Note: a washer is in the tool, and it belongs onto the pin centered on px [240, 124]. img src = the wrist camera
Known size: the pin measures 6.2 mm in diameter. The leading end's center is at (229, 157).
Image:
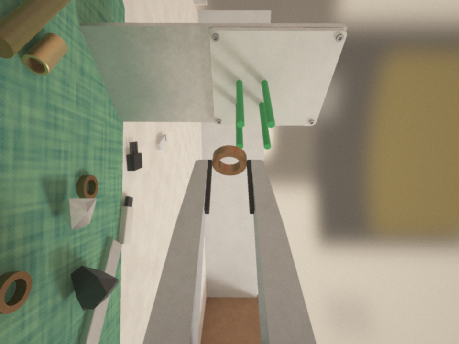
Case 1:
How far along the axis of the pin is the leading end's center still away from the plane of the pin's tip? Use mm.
44.7 mm
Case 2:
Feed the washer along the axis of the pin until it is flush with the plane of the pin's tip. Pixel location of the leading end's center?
(230, 112)
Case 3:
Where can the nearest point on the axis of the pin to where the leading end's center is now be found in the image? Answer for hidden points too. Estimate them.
(242, 168)
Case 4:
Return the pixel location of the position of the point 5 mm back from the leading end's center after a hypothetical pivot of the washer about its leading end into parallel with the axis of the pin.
(229, 163)
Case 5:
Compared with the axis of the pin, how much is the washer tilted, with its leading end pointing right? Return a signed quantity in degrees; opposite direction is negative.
1
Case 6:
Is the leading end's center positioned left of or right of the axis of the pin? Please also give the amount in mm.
left, 7.7 mm
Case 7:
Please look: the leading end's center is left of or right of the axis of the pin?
left
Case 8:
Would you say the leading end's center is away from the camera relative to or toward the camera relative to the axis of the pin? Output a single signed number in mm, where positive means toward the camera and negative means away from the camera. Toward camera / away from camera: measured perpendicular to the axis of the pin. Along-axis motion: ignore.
11.0
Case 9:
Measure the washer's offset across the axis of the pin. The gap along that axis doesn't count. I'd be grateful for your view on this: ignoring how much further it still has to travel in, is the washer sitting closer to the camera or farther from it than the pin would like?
closer
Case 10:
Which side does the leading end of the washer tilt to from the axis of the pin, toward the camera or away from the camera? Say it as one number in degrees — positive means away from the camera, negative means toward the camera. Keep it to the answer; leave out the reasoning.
0
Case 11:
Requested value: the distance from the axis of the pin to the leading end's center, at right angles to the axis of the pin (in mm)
13.4 mm
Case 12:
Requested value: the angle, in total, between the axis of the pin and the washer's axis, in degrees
1°
